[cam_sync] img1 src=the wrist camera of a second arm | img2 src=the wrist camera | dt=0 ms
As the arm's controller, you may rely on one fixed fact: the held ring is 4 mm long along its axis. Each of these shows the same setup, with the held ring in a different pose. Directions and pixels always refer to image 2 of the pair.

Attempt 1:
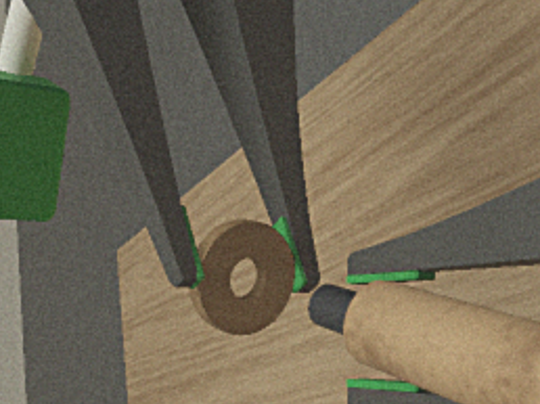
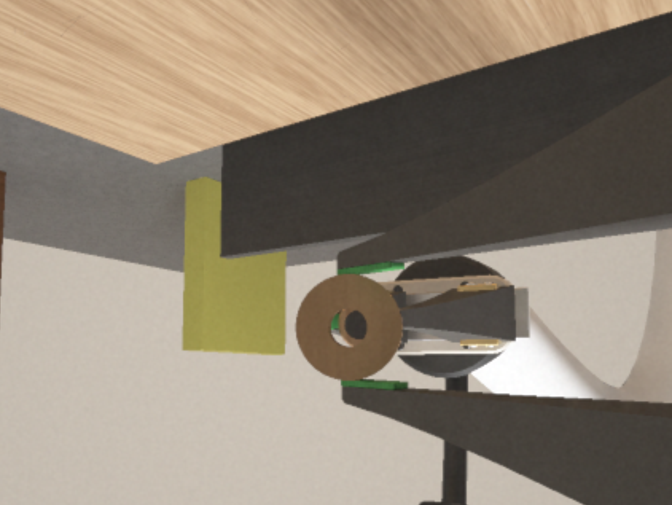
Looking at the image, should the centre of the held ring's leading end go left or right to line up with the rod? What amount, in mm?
0.0 mm

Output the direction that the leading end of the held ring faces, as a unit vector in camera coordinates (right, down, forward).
[0.22, -0.01, 0.98]

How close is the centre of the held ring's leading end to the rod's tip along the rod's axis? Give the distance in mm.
28.9 mm

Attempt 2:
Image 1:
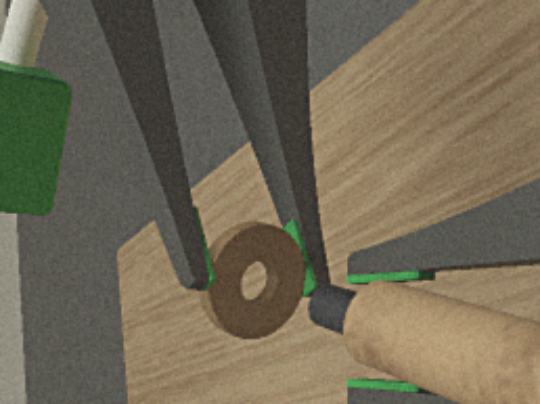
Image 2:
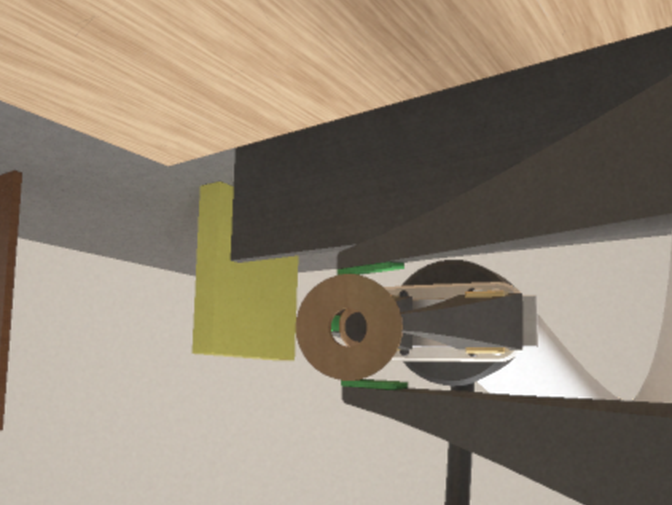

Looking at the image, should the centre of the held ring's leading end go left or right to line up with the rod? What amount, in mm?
0.0 mm

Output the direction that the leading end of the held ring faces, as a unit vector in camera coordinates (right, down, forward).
[0.22, -0.01, 0.98]

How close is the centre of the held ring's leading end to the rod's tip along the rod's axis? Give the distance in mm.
24.8 mm

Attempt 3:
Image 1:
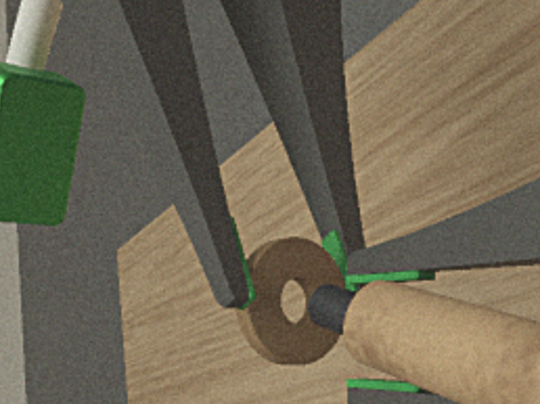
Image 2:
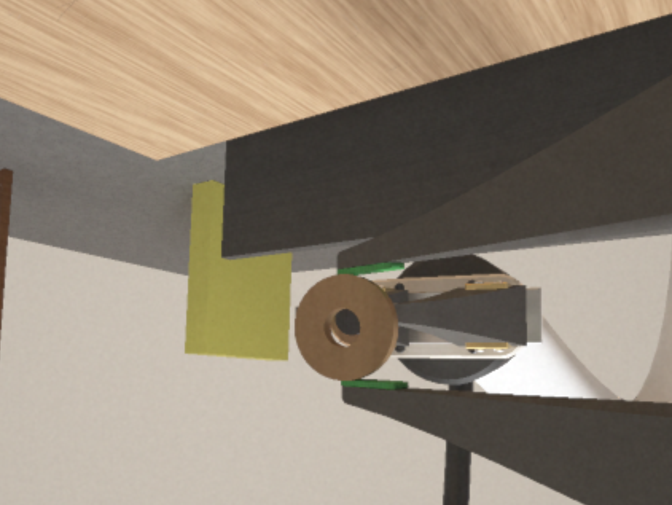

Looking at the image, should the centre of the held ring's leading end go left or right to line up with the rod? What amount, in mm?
Right, 0.3 mm

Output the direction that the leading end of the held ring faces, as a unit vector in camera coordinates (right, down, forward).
[0.46, -0.01, 0.89]

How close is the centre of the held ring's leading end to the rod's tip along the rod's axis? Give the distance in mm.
5.7 mm

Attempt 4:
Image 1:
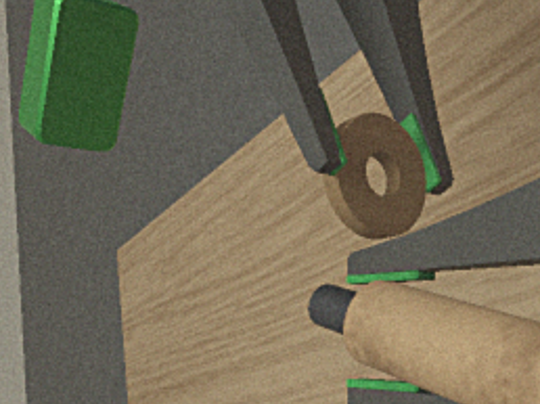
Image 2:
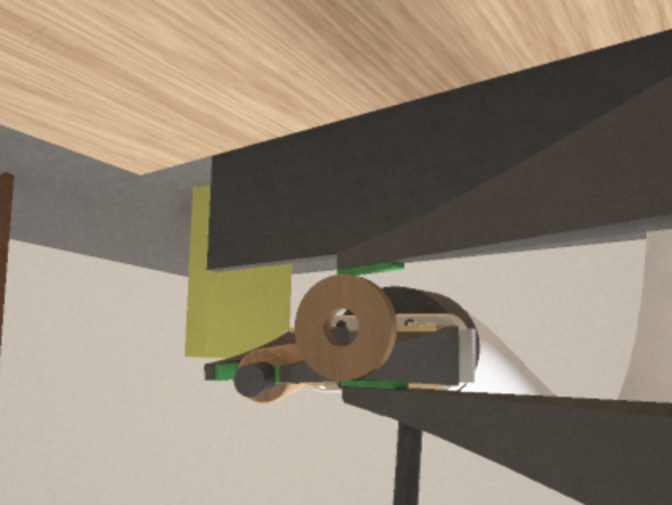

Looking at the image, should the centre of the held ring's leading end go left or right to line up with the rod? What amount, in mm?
Left, 28.7 mm

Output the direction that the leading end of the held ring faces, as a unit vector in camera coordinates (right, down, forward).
[0.51, 0.01, 0.86]

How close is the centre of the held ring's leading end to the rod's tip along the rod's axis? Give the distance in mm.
4.7 mm

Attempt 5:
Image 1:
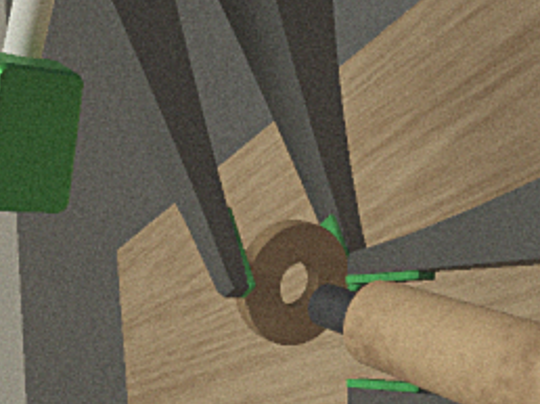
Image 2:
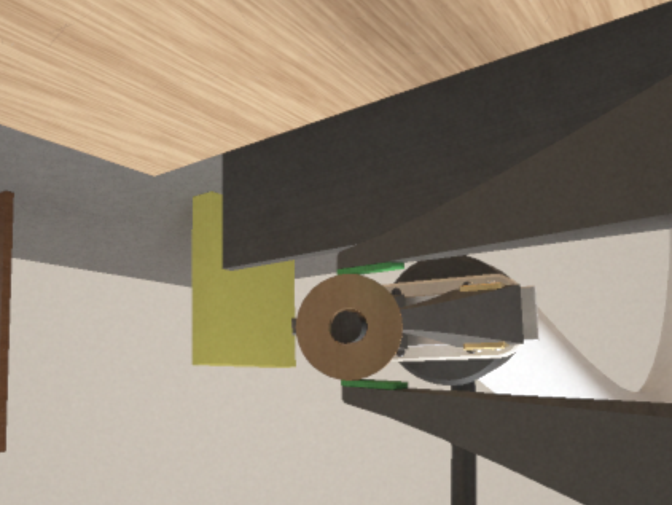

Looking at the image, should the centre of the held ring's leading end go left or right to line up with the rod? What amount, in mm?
Left, 2.4 mm

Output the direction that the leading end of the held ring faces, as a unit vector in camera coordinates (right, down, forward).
[0.20, 0.05, 0.98]

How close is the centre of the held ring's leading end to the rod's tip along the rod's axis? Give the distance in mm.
9.4 mm

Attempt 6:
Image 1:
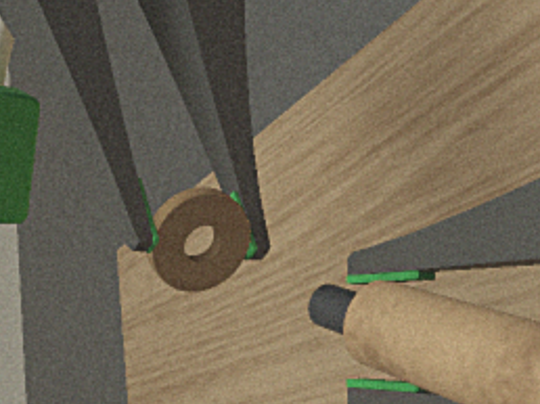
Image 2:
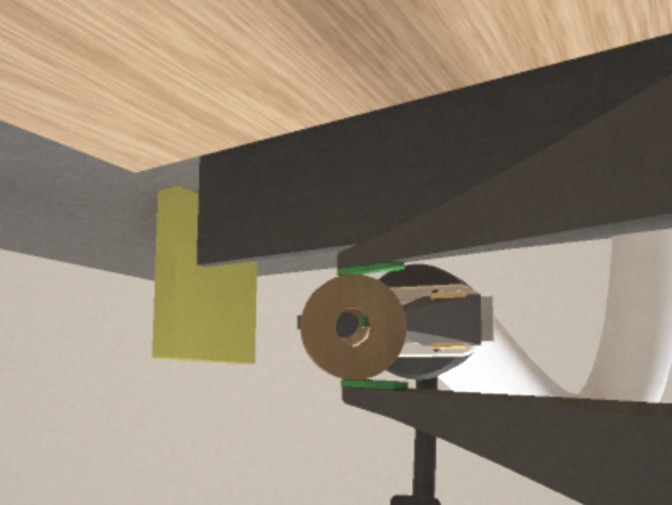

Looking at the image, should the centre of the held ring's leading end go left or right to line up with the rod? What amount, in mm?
Left, 5.0 mm

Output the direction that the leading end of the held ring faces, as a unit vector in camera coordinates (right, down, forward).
[-0.11, 0.06, 0.99]

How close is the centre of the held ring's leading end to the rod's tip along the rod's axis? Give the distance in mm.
50.0 mm
